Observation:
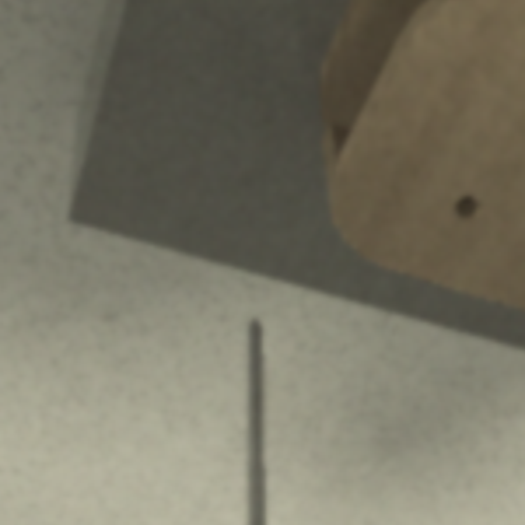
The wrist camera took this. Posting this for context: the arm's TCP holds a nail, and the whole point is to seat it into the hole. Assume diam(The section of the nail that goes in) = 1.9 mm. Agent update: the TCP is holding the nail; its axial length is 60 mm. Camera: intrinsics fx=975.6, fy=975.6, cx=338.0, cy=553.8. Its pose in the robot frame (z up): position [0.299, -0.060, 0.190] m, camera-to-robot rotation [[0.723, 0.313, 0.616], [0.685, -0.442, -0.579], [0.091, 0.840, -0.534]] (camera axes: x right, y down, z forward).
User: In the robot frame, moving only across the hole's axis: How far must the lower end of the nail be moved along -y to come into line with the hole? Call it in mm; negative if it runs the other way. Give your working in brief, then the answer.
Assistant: Move right ≈ 28.6 mm, along [0.63, 0.78, 0.00]
Move to the far side ≈ -5.9 mm, along [0.78, -0.63, 0.00]
y: 28.6 × 0.78 + -5.9 × -0.63 = 26.0 mm
=> -26.0
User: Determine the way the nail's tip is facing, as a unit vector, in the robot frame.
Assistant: [0.20, -0.17, -0.97]
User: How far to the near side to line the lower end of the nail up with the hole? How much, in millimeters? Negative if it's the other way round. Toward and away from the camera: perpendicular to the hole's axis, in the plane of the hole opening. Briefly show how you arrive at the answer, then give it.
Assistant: Tip at (255, 317), hole at (467, 208)
Gap along the axis ≈ 6.5 mm
Pushed straight in, it lands at (253, 282)
Its miss has a component of 36.4 px to the far side
Scale that way ≈ 6.18 px/mm
Offset = 36.4 / 6.18 = 5.9 mm
=> +5.9
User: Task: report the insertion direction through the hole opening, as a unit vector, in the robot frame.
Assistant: [0.00, 0.00, -1.00]
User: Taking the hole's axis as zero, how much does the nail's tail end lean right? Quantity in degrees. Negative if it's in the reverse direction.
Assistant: +1
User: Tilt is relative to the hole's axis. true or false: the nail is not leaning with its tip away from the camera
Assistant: false
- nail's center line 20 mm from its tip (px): (255, 404)
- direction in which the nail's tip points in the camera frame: [-0.06, -0.67, 0.74]
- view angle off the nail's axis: 29 degrees
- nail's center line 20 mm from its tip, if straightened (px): (263, 438)
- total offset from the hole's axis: 29.2 mm
